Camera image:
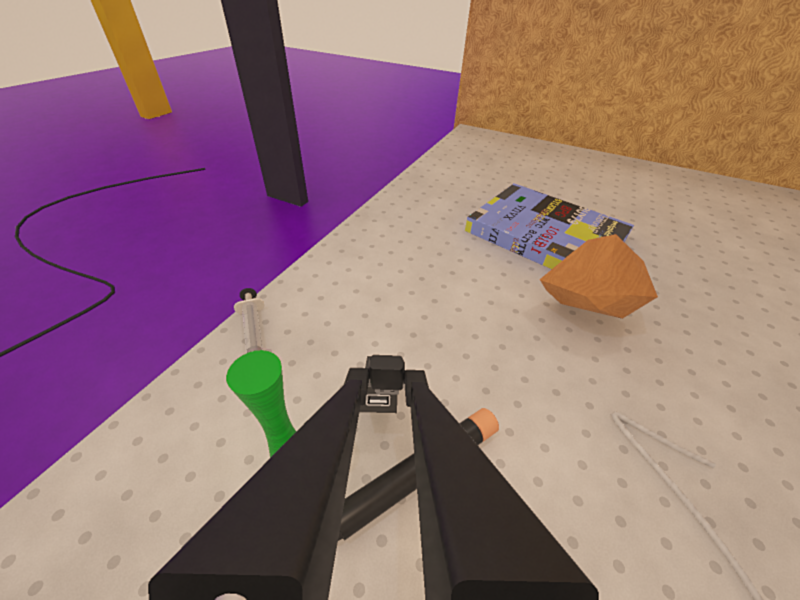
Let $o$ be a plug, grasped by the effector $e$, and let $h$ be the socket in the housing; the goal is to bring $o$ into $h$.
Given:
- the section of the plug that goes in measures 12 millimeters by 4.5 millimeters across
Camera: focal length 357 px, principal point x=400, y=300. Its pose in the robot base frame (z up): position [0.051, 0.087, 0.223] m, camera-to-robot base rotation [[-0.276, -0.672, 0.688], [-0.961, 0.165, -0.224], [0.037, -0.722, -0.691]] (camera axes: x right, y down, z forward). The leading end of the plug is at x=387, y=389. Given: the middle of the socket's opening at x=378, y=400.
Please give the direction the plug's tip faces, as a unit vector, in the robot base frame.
[0.26, -0.09, -0.96]
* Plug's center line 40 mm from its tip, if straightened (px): x=386, y=411

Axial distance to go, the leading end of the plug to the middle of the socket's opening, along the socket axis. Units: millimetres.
Can't tell exactly when looking along the axis: probably 10 to 33 mm. A look from the side would help.

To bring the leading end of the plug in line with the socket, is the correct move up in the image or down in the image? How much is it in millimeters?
Down, 10.3 mm

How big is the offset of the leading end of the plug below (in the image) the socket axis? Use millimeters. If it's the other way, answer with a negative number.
-10.3

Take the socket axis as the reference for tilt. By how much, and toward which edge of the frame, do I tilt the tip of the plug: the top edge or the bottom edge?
29° toward the top edge

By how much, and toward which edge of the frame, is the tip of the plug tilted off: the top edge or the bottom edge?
29° toward the bottom edge
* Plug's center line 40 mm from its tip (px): x=386, y=362
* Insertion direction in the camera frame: [-0.02, 0.03, 1.00]
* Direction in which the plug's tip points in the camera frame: [-0.02, 0.51, 0.86]

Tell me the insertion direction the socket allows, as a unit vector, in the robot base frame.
[0.67, -0.20, -0.71]

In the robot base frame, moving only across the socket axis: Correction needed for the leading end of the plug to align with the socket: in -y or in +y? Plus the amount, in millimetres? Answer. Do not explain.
+y, 7.3 mm
